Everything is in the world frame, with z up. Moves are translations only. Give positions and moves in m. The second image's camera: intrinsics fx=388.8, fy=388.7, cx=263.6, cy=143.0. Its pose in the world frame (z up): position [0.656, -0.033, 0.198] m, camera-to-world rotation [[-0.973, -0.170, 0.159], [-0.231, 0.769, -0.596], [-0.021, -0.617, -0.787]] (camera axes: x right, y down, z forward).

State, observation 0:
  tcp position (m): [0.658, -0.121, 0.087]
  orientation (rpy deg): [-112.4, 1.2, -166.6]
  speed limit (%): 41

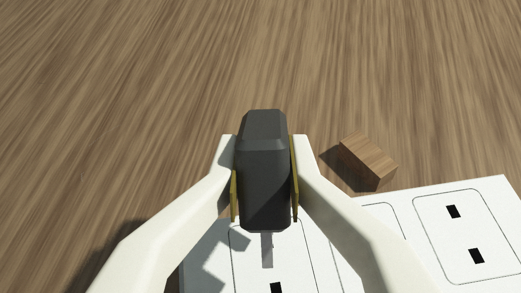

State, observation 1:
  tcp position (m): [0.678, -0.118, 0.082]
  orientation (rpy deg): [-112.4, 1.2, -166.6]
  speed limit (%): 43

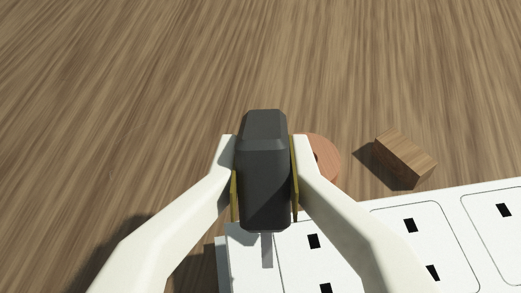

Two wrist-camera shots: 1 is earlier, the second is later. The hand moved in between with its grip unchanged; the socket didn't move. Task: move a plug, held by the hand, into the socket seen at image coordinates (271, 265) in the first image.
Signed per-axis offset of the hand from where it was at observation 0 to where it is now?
[0.020, 0.003, -0.005]

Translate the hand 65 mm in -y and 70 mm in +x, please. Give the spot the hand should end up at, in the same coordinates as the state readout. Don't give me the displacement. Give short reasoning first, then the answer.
Now at [0.678, -0.118, 0.082]
Move by [0.070, -0.065, 0.000]
x: 0.678 + 0.070 = 0.748
y: -0.118 - 0.065 = -0.183
z: 0.082 + 0.000 = 0.082
Answer: [0.748, -0.183, 0.082]
